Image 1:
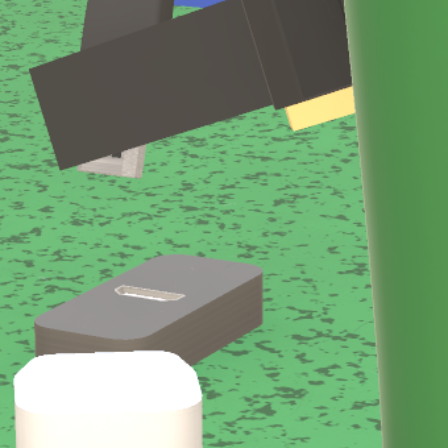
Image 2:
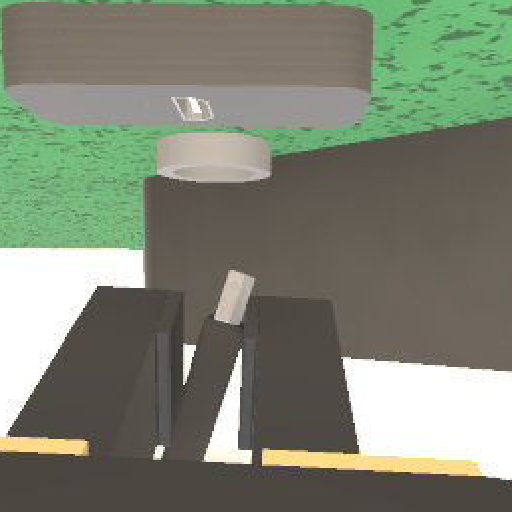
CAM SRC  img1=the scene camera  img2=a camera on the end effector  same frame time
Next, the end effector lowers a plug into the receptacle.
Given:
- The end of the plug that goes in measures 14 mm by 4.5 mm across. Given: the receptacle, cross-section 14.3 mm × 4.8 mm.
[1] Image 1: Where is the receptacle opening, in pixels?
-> (147, 294)
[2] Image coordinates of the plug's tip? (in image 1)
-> (106, 174)
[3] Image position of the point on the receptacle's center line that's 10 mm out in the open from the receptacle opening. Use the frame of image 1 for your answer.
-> (146, 248)
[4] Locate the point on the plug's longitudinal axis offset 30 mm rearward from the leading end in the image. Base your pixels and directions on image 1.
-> (126, 28)
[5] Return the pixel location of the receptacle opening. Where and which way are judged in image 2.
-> (194, 109)
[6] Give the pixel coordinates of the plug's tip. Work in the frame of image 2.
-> (243, 273)
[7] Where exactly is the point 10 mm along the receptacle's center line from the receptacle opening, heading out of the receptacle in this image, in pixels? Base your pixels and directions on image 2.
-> (195, 170)
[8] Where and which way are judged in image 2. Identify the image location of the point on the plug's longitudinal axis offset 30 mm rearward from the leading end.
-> (193, 427)
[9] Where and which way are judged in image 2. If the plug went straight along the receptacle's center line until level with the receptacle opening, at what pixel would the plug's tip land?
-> (244, 116)
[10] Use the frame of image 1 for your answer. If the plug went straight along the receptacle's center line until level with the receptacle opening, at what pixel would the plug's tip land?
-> (109, 301)
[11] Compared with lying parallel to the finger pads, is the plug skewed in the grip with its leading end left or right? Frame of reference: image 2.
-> right
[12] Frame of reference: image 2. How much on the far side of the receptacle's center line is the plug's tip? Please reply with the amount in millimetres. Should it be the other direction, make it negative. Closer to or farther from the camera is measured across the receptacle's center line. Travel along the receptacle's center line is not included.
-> 3.6
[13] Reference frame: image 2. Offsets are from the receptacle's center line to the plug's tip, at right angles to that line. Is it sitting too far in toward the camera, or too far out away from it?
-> Too far out away from it
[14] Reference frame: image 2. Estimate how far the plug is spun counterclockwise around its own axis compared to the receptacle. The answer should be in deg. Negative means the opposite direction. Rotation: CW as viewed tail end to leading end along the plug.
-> -2
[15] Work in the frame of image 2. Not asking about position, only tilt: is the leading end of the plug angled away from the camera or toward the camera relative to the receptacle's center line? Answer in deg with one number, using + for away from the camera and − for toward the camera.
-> -2
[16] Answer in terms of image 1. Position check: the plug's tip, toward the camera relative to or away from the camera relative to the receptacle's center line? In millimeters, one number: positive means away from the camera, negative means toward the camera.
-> -4.8
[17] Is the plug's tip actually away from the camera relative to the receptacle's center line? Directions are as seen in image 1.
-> no
